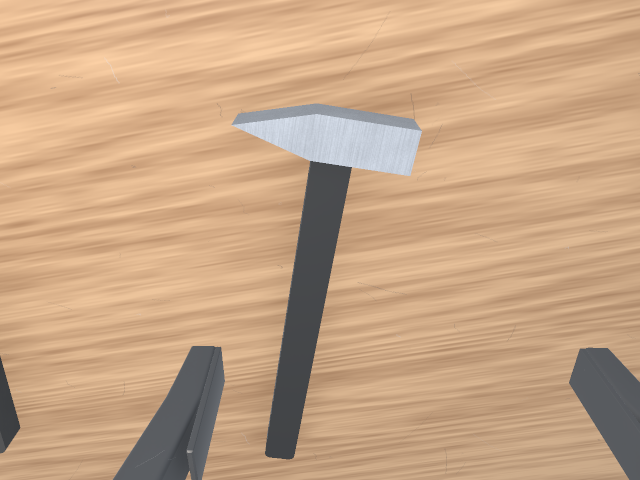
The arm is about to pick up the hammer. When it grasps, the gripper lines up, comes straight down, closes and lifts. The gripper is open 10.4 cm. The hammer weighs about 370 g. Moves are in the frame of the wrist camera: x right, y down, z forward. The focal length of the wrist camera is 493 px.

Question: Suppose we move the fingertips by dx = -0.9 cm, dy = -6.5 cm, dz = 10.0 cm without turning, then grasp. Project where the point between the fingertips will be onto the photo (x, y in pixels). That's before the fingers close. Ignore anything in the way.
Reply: [348, 183]

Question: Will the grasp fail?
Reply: Yes.

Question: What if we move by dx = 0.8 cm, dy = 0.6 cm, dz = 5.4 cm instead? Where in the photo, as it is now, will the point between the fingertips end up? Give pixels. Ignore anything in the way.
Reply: [398, 346]

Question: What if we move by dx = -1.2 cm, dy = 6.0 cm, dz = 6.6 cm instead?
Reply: [345, 465]

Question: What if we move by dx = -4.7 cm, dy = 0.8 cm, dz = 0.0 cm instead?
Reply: [241, 391]

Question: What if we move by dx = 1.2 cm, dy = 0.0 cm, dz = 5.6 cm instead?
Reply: [406, 330]
